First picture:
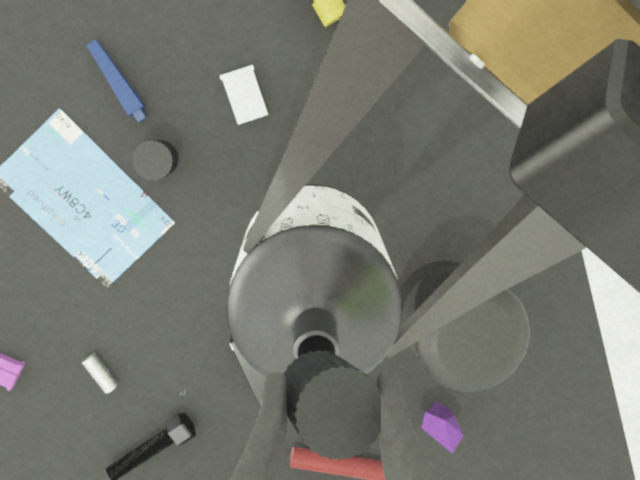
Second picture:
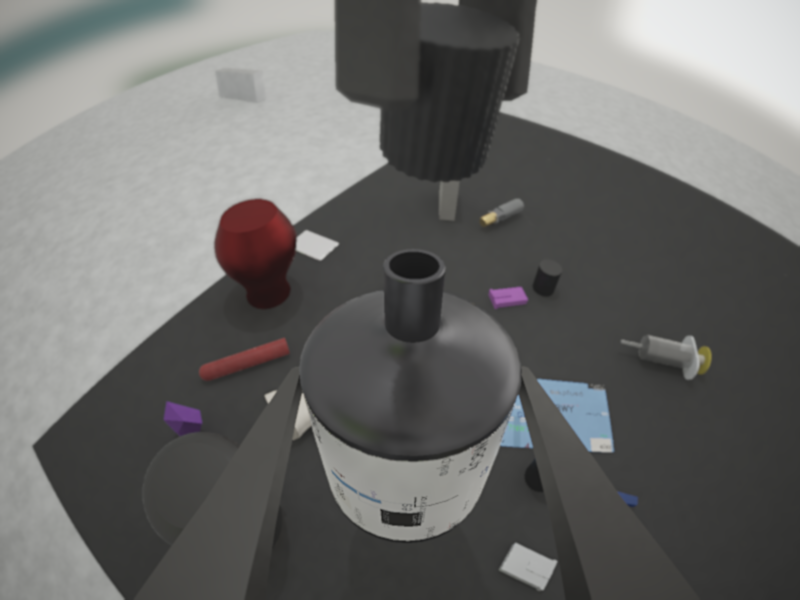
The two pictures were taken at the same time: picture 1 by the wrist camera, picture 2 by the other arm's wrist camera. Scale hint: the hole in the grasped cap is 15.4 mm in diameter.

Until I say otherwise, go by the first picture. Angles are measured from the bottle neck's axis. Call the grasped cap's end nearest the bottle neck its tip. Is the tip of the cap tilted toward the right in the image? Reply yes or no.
no

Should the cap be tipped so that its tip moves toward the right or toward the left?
Its tip should move toward the right.

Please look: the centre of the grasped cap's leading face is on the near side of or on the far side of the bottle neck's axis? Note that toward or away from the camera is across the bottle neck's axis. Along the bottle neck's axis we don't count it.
near side

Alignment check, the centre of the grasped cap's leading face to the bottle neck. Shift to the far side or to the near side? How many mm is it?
far side, 4 mm

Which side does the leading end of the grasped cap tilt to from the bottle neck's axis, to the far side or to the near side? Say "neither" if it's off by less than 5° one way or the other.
far side

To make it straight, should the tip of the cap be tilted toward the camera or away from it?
The tip should be tilted 18° toward the camera.
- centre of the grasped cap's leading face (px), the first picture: (317, 389)
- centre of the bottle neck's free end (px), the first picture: (316, 352)
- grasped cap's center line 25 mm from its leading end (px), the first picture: (340, 413)
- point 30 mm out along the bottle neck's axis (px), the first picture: (318, 406)
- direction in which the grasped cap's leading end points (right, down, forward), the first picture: [-0.20, 0.03, 0.98]
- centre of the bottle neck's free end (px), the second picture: (414, 264)
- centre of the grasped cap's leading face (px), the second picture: (433, 146)
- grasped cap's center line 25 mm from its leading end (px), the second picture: (452, 22)
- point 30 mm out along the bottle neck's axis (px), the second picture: (417, 136)
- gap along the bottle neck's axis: 29 mm
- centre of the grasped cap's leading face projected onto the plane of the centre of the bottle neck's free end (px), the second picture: (427, 272)
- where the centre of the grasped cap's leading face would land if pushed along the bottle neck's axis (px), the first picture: (315, 339)

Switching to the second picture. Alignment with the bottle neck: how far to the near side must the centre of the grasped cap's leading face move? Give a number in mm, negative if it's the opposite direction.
-3

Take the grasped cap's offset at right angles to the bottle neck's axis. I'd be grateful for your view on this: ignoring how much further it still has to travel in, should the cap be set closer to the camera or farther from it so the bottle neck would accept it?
farther

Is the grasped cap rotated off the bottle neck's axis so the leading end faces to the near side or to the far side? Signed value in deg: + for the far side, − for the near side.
21
